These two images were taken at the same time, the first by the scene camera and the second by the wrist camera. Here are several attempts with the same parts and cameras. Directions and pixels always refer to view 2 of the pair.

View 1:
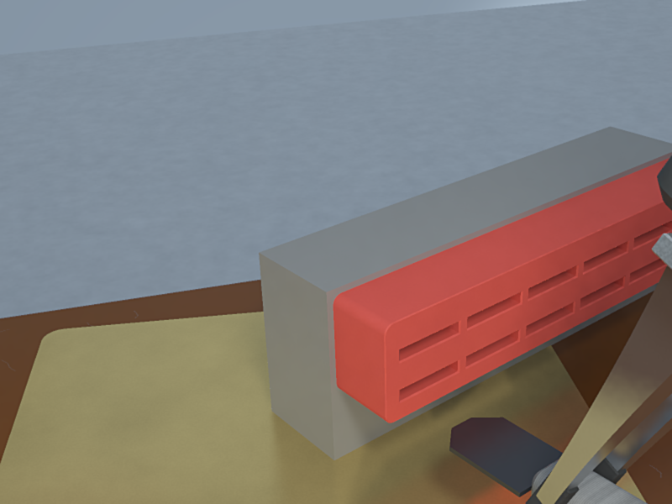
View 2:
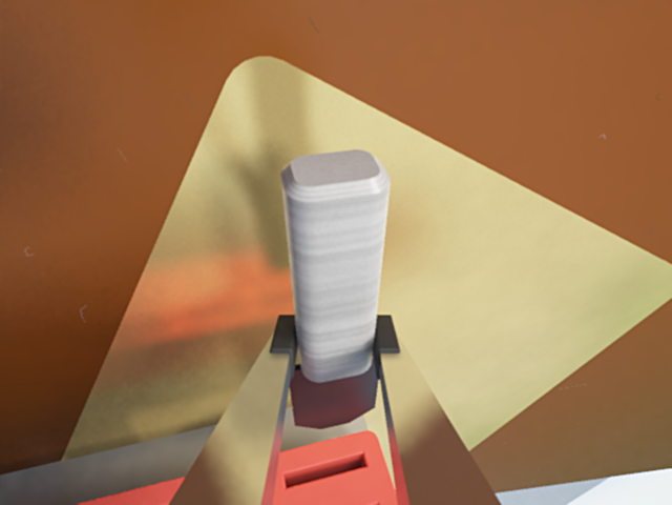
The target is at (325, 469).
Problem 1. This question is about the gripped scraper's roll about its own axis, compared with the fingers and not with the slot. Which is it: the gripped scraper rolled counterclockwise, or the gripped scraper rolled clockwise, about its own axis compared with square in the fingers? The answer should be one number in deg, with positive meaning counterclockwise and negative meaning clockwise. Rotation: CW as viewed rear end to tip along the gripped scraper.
13
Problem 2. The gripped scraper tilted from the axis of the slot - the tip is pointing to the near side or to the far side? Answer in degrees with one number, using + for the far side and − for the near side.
1
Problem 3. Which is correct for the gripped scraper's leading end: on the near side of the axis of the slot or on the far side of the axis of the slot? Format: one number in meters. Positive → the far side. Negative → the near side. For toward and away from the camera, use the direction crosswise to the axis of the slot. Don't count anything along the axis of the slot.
0.006
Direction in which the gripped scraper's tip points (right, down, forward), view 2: [0.00, 0.73, 0.68]

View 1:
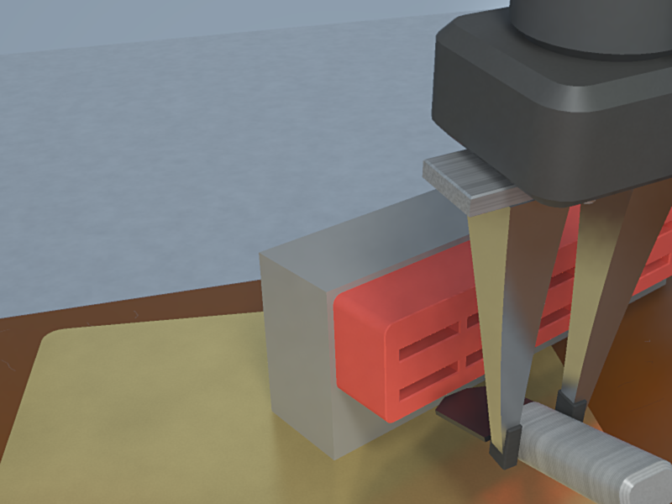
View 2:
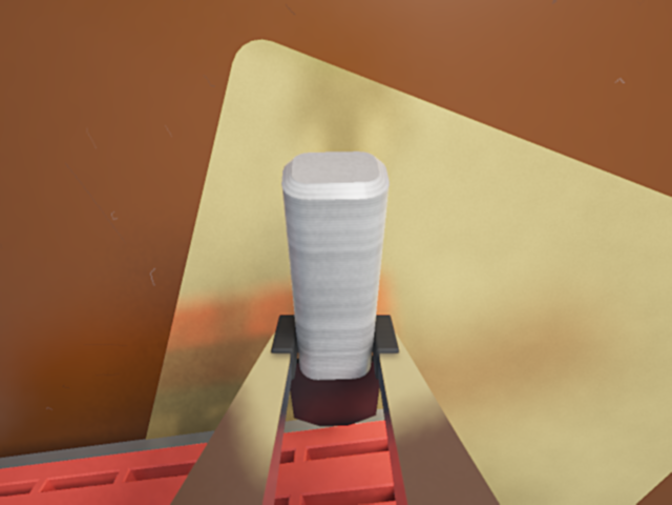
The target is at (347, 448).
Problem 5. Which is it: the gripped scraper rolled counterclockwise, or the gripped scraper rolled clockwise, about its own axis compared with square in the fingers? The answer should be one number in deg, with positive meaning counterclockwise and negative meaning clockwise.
2
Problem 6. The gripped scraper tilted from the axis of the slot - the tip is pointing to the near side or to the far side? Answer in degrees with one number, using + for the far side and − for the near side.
19
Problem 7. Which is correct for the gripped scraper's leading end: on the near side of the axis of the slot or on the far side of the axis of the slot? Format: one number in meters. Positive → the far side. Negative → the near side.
0.001
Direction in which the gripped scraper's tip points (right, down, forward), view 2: [0.00, 0.73, 0.68]

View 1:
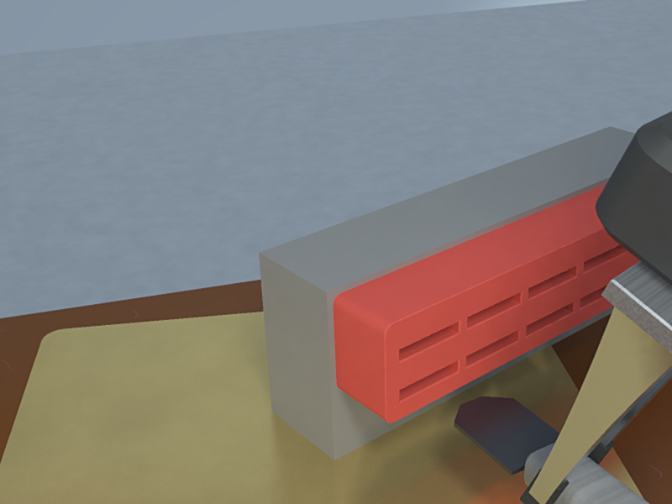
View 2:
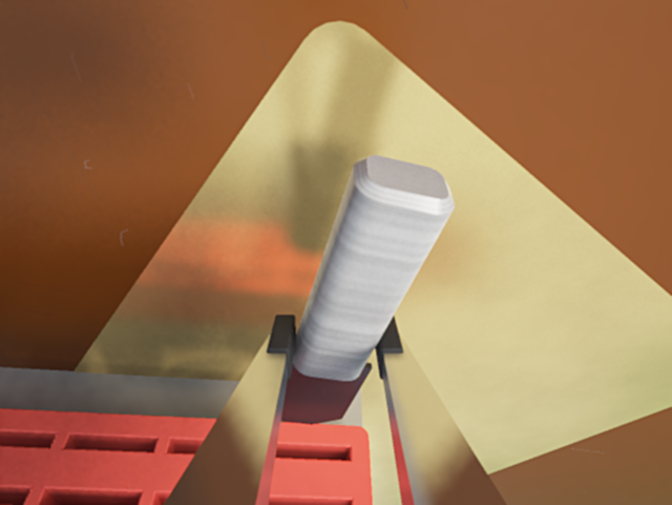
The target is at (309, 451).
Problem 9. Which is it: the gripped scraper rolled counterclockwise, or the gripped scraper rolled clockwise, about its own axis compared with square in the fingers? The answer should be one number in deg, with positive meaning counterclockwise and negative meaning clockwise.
0
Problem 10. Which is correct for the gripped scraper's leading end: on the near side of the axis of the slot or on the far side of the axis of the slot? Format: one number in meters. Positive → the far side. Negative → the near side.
0.003
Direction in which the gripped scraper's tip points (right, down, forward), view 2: [-0.25, 0.71, 0.66]
